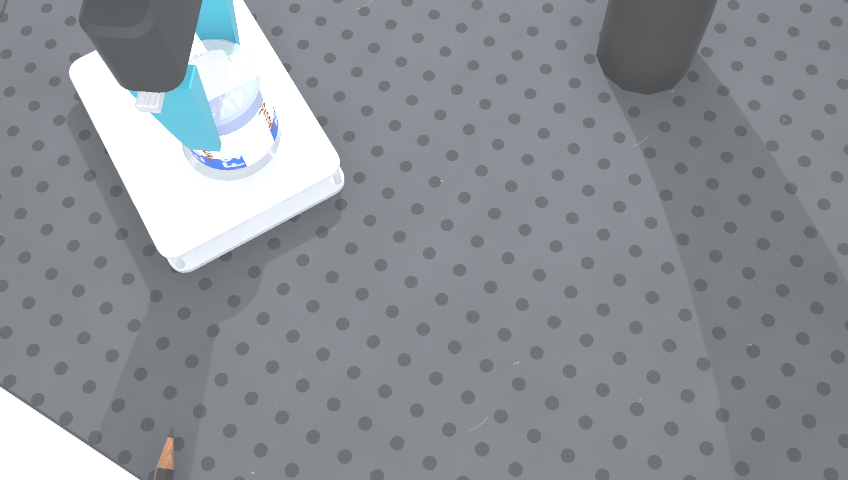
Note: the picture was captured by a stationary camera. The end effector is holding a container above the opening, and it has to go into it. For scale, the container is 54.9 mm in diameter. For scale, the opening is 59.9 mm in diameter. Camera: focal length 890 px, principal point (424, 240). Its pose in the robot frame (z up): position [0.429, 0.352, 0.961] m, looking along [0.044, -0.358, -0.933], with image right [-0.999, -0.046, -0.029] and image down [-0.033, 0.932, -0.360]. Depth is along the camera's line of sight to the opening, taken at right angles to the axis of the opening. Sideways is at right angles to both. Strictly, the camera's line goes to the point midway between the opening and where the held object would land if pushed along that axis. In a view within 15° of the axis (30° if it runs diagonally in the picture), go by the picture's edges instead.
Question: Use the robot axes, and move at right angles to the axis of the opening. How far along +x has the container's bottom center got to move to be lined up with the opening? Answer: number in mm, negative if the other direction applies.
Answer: 3

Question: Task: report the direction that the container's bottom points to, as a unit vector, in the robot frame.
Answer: [0.00, 0.00, -1.00]

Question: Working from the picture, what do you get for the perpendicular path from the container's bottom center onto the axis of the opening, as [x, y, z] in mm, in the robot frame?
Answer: [2.5, 0.0, 0.0]

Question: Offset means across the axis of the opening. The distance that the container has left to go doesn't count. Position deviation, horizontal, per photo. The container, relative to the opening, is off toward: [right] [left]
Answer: Right

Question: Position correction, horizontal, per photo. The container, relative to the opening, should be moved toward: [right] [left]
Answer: Left

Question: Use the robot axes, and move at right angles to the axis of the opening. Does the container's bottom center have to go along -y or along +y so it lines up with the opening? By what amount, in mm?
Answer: 0 mm
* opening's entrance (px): (231, 135)

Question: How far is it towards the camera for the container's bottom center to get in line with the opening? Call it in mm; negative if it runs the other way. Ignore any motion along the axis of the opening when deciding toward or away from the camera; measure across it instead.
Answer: -1
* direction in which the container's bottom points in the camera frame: [0.03, 0.36, 0.93]
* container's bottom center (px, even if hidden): (235, 135)
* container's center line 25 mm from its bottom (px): (225, 115)
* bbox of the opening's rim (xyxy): [181, 92, 280, 180]
